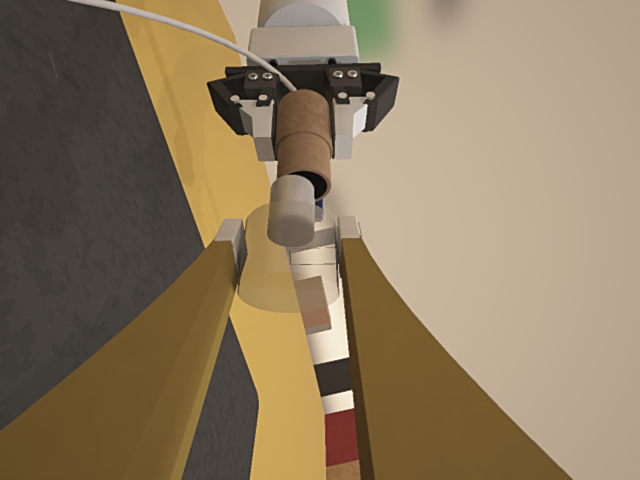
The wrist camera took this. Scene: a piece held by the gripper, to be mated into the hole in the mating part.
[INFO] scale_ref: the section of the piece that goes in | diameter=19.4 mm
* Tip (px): x=292, y=189
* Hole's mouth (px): x=303, y=187
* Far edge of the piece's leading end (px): x=292, y=202
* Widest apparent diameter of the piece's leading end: 41 px
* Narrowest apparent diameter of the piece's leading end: 27 px
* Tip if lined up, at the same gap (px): x=303, y=200
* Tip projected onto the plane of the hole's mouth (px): x=292, y=175
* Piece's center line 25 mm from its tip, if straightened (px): x=291, y=236
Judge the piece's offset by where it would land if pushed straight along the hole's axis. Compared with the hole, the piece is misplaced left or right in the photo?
Left
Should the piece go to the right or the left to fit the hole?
It should go to the right.
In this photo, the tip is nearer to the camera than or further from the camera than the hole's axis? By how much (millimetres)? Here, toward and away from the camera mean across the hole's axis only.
7.8 mm nearer
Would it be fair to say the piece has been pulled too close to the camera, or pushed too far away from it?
pulled
